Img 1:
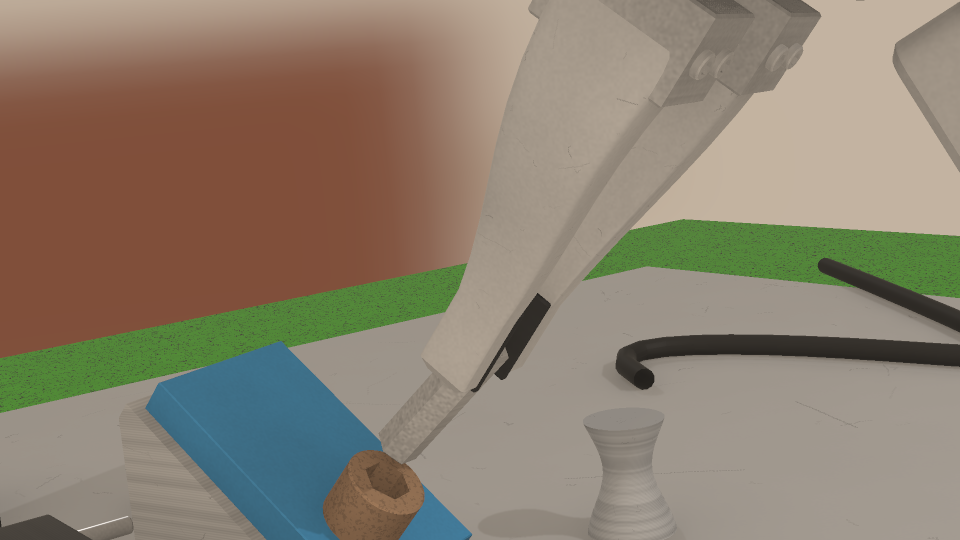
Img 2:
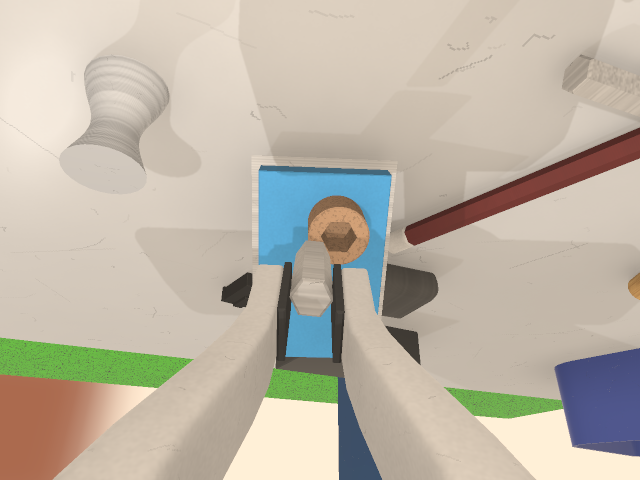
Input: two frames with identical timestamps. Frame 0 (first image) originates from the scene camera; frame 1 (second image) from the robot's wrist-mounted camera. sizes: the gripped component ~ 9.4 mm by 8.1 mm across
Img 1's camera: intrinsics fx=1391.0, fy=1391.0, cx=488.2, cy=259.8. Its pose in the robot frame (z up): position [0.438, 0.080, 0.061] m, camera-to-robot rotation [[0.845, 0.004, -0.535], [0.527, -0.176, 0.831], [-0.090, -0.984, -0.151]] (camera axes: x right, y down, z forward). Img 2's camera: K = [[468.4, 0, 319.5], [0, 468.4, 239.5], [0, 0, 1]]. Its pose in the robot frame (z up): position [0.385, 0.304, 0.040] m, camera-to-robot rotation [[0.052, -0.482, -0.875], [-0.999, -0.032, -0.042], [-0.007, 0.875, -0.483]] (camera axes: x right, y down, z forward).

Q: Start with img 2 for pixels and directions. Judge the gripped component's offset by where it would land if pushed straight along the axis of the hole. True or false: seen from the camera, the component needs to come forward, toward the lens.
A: True
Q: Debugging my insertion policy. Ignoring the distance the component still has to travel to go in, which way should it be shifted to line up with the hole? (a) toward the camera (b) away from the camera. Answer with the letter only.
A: a
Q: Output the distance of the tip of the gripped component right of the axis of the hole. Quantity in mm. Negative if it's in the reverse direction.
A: -8
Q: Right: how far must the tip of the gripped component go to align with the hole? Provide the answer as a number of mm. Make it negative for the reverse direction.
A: 8
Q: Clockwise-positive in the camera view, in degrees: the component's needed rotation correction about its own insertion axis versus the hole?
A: -3.6°
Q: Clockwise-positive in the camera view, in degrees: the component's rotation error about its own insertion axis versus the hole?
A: 3.6°
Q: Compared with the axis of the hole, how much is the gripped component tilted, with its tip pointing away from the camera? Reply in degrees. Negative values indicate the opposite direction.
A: 7.1
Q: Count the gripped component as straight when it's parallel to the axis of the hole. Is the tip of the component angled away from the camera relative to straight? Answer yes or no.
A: yes
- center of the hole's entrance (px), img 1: (387, 480)
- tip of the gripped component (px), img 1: (395, 447)
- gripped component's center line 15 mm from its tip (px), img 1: (436, 402)
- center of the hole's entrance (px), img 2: (338, 237)
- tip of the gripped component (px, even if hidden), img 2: (313, 254)
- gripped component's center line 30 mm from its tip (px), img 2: (311, 292)
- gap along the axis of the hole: 2 mm
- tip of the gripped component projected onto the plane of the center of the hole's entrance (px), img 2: (313, 252)
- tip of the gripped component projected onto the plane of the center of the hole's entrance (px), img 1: (391, 453)
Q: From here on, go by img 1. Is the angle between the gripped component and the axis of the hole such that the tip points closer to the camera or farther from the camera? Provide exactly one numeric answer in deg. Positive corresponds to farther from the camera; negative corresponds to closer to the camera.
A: 0.6
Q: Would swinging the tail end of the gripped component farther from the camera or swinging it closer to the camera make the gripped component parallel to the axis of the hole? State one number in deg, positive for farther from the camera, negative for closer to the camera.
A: 0.6
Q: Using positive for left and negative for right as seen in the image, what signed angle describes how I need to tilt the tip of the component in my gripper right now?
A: -7.1°
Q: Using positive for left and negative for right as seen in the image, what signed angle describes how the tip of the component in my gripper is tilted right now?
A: 7.1°
